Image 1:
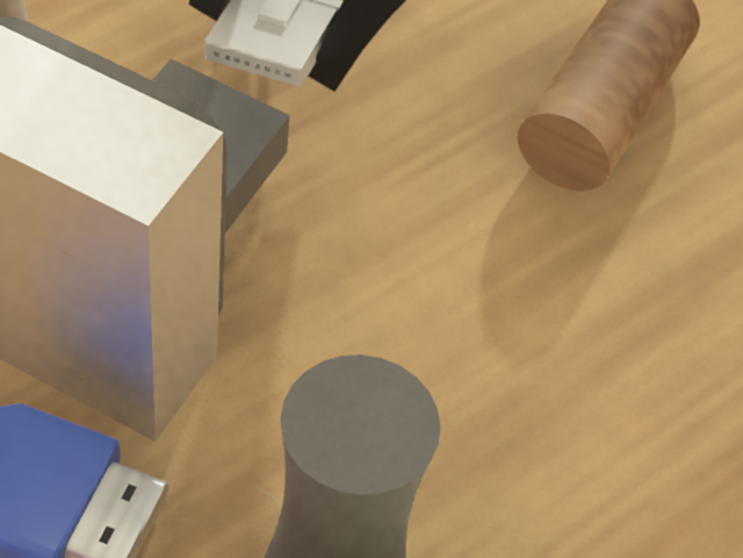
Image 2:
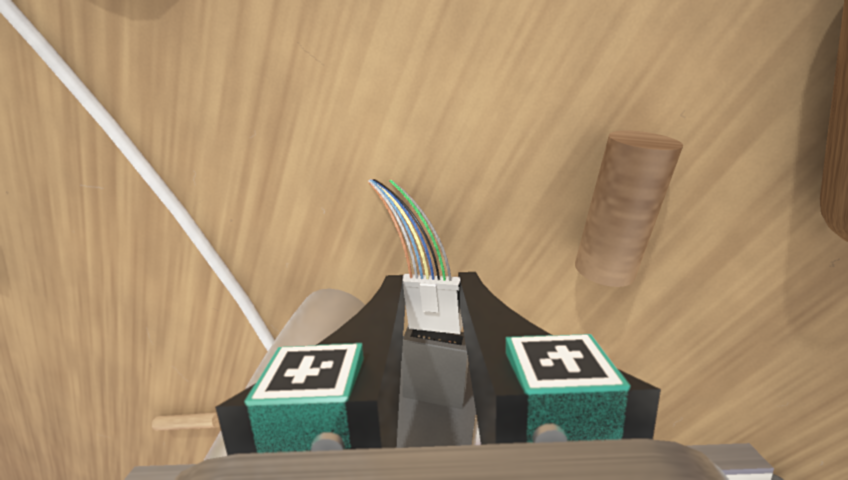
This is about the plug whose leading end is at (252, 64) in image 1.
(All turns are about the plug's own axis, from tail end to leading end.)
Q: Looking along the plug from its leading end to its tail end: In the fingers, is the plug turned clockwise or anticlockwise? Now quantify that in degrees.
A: Anticlockwise, 18°
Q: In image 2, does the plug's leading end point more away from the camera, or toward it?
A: Away
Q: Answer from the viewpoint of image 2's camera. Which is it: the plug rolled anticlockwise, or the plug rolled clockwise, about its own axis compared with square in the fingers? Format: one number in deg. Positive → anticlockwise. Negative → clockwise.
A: -18
